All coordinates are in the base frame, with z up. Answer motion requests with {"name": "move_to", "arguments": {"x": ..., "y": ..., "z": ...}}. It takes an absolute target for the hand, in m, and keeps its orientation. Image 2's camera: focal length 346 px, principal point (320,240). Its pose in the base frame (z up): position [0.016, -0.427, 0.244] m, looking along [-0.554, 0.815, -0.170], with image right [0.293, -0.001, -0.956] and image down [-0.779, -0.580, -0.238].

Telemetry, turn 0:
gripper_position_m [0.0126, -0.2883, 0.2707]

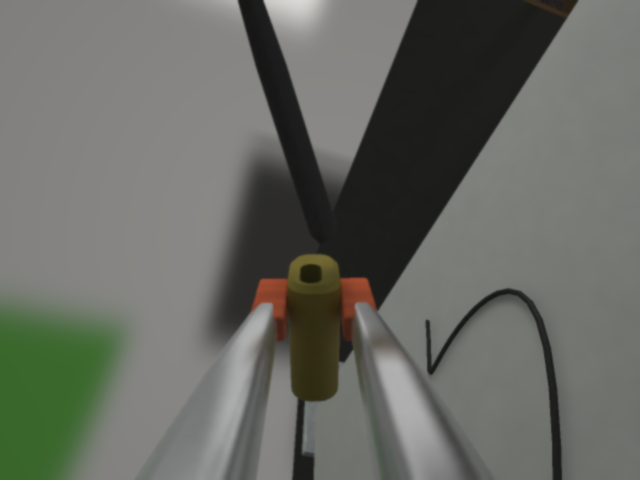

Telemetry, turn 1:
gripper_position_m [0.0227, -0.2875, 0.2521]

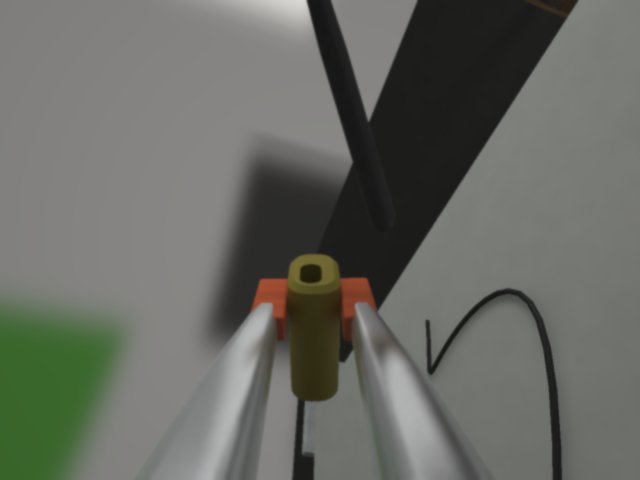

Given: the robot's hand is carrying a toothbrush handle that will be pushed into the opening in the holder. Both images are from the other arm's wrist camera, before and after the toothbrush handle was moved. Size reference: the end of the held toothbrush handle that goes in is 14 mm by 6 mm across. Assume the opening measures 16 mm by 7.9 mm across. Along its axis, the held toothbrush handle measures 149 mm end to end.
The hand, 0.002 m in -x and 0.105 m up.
{"name": "move_to", "arguments": {"x": 0.0207, "y": -0.2875, "z": 0.3571}}

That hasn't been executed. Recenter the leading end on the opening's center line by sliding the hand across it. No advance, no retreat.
{"name": "move_to", "arguments": {"x": 0.0154, "y": -0.2894, "z": 0.2776}}

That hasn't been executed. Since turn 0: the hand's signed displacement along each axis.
[0.0101, 0.0008, -0.0186]
